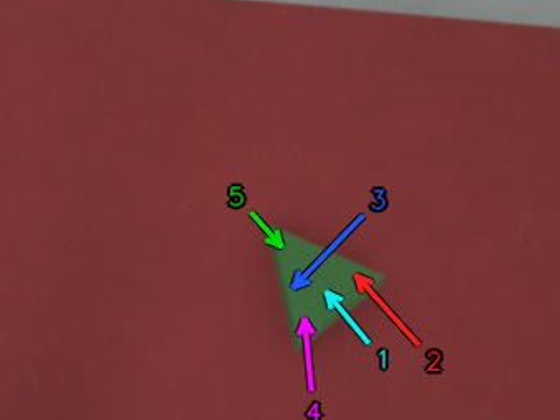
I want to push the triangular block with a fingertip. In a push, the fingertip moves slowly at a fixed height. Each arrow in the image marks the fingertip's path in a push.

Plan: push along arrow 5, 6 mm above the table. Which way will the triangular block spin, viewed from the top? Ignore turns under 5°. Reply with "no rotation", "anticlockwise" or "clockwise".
no rotation
